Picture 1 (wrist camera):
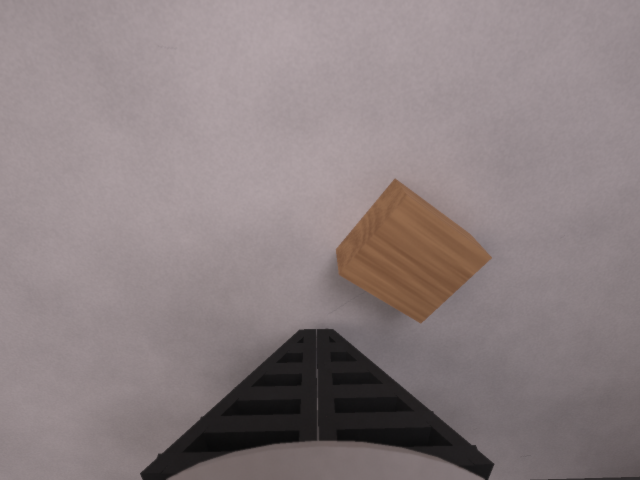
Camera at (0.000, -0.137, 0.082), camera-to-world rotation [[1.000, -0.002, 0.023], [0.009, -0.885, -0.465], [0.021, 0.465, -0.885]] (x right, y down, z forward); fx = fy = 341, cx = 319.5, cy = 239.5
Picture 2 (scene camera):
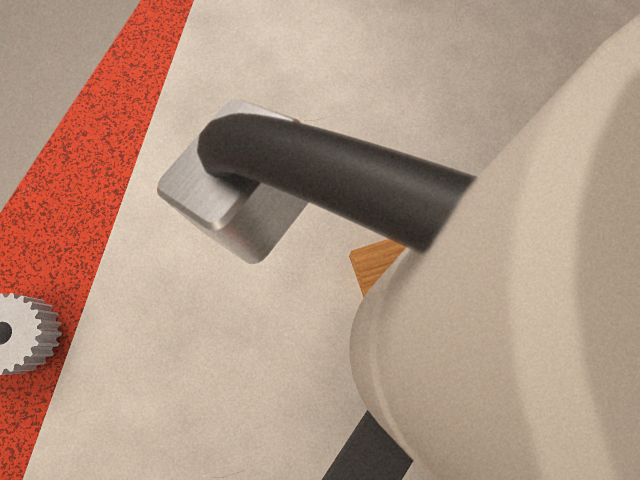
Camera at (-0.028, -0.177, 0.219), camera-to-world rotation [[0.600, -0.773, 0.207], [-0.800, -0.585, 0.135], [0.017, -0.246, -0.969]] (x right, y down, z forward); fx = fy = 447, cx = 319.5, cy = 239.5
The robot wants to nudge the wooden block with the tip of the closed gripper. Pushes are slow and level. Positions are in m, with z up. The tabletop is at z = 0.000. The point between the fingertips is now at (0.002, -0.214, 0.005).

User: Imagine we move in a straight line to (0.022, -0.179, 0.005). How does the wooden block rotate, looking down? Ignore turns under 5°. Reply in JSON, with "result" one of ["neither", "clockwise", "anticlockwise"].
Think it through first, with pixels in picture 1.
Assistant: The push goes from (316, 348) to (395, 244).
In picture 1, it goes mostly up.
The center of mass is at (408, 253).
The push's line passes left of the center of mass.
Pushing up, left of the center of mass, turns it clockwise.
Answer: {"result": "clockwise"}
